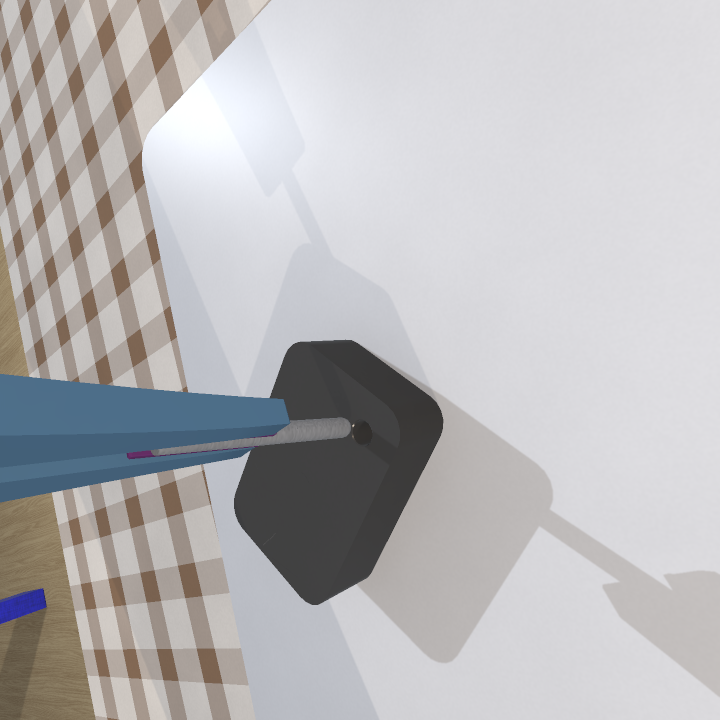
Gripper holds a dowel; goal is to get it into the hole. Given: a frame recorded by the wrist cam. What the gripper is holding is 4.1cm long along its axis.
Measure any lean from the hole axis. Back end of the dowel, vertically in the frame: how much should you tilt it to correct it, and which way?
6°, down
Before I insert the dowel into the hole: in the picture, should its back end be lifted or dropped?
Dropped
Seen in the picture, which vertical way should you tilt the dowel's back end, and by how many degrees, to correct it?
Down, 6°
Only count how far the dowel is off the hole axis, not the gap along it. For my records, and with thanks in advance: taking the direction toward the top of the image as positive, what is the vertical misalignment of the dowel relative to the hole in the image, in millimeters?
+1.8 mm
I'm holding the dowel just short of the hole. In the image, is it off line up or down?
up
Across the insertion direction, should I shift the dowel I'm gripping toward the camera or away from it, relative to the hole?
I should shift it toward the camera.
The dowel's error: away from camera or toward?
Away from the camera.
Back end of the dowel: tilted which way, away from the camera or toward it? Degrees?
Away from the camera, 5°
